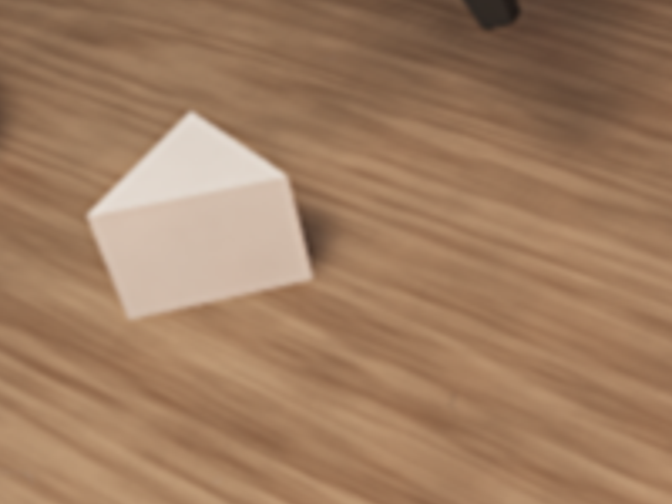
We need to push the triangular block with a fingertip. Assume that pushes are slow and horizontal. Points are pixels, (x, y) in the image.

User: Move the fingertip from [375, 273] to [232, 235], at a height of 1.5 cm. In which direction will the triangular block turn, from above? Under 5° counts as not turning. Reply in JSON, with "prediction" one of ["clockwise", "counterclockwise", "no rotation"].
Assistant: {"prediction": "counterclockwise"}
